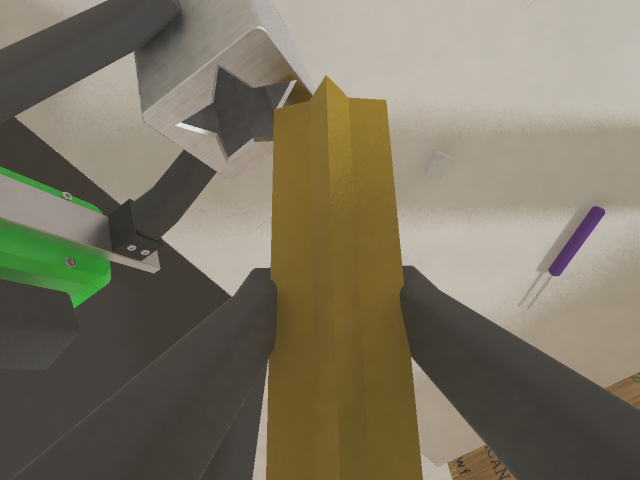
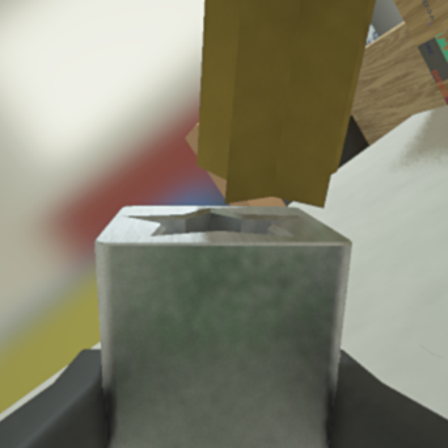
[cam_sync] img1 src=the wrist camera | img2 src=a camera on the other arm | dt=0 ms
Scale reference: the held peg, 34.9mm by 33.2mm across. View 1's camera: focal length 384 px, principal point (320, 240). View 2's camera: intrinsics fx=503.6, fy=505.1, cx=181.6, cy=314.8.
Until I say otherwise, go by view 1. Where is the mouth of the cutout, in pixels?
(243, 117)
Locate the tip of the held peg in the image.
(330, 116)
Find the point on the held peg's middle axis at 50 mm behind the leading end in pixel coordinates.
(336, 264)
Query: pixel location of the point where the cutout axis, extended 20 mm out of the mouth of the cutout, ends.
(257, 164)
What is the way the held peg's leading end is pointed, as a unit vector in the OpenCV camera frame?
[-0.02, -0.94, 0.33]
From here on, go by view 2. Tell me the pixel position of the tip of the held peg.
(268, 178)
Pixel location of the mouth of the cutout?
(215, 220)
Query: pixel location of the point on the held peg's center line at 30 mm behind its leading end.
(288, 37)
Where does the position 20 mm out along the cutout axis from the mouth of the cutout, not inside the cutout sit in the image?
(218, 113)
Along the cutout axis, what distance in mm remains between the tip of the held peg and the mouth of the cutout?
6.5 mm
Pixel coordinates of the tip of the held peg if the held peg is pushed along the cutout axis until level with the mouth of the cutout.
(267, 205)
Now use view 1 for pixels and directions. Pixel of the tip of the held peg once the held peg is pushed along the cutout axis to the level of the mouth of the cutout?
(324, 103)
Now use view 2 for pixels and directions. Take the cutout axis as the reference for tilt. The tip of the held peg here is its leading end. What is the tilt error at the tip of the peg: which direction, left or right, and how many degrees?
Left, 4°
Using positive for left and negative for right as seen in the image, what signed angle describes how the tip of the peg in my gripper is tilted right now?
4°
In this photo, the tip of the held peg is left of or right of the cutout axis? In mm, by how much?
right, 11.1 mm
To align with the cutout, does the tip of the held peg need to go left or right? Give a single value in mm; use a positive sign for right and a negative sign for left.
-11.1
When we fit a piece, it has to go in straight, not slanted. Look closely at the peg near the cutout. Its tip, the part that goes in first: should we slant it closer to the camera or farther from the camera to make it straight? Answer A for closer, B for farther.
A
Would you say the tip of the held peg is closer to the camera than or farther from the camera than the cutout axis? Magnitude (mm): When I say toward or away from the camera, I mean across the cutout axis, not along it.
farther, 25.0 mm
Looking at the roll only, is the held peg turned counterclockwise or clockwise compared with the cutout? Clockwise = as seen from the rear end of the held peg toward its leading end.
clockwise
